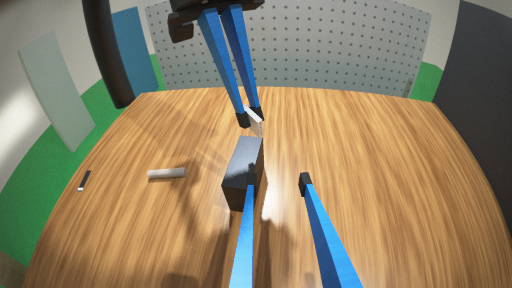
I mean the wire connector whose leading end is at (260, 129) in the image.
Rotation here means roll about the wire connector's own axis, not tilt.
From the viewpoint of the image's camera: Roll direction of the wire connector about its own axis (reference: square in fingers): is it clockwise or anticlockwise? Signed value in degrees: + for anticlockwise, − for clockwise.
5

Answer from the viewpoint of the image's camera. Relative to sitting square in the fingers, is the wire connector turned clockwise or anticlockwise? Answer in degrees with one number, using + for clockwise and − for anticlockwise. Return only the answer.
-5

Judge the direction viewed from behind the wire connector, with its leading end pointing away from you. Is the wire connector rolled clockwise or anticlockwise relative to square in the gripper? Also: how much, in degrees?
Clockwise, 5°

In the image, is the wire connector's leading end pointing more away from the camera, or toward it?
Toward
